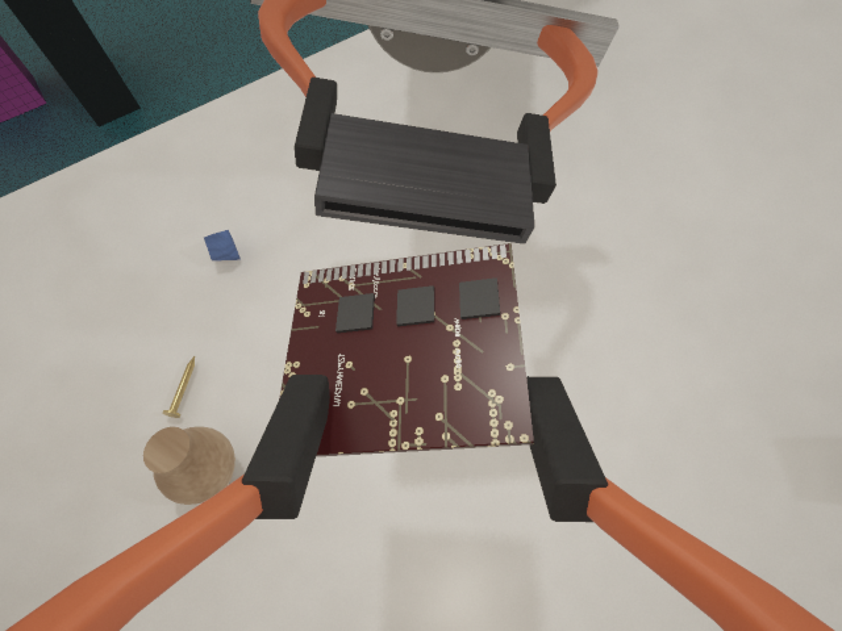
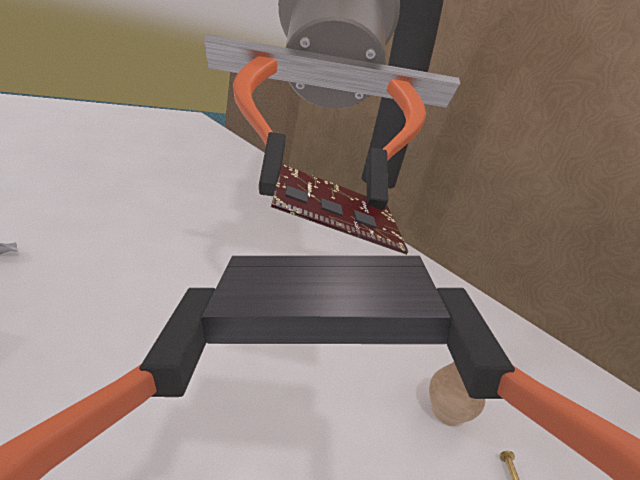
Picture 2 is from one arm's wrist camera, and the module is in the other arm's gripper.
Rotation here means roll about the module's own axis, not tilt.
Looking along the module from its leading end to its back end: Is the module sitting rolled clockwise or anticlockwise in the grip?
clockwise
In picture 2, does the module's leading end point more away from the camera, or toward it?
toward
